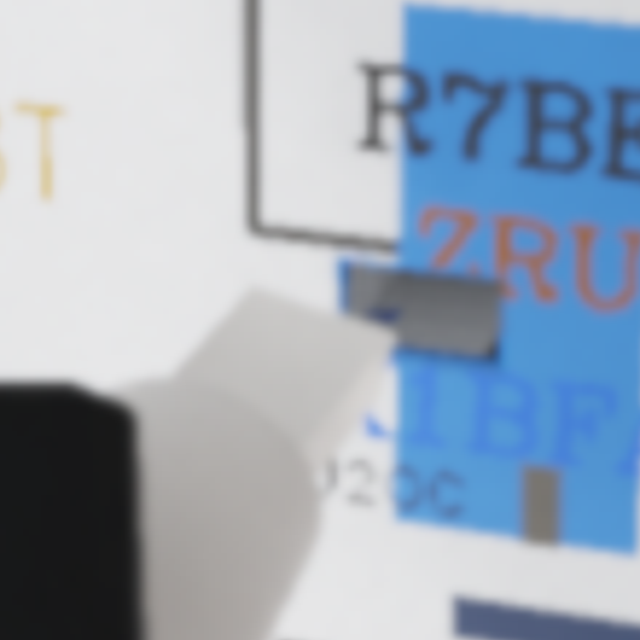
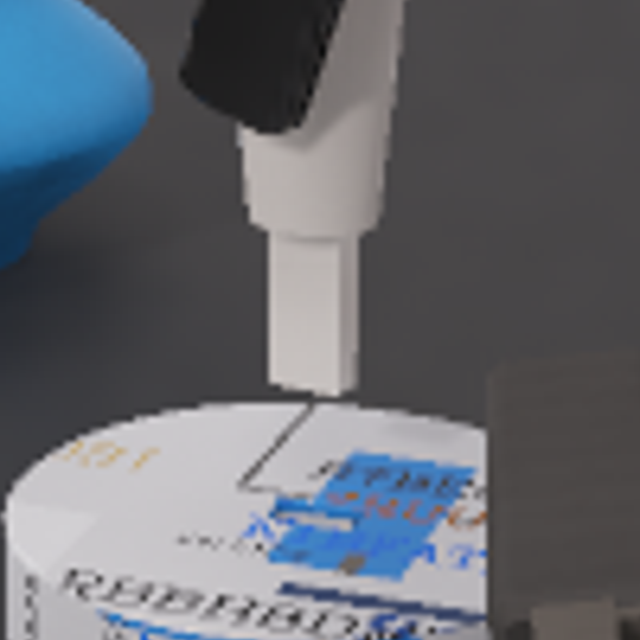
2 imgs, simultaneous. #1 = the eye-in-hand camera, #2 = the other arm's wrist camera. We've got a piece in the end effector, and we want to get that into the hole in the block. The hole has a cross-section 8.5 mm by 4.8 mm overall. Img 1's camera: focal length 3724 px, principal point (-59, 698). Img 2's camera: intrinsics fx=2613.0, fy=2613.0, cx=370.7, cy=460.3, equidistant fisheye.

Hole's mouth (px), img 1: (419, 315)
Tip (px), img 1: (316, 340)
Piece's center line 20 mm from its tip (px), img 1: (165, 519)
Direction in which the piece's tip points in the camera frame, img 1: [0.41, -0.47, 0.78]
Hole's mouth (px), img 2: (315, 513)
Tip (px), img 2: (313, 384)
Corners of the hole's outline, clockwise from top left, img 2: (281, 498), (364, 510), (349, 529), (265, 516)
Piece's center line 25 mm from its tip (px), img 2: (313, 133)
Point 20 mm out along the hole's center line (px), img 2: (319, 318)
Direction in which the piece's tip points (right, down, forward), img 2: [-0.01, 0.93, 0.38]
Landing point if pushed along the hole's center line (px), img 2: (310, 497)
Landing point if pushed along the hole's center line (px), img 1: (390, 248)
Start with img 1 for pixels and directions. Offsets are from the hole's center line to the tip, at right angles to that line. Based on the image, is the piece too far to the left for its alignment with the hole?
Yes
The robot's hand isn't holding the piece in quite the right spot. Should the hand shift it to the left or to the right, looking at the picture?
It should shift it to the right.
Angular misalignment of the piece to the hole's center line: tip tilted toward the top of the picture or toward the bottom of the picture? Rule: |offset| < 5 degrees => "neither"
neither
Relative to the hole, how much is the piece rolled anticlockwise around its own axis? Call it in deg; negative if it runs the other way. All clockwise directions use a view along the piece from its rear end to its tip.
-12
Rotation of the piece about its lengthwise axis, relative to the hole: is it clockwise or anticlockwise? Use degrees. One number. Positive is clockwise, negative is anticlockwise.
12
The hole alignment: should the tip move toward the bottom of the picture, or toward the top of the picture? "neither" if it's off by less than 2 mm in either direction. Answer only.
Down
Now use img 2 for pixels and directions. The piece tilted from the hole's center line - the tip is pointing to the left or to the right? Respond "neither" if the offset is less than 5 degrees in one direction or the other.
neither
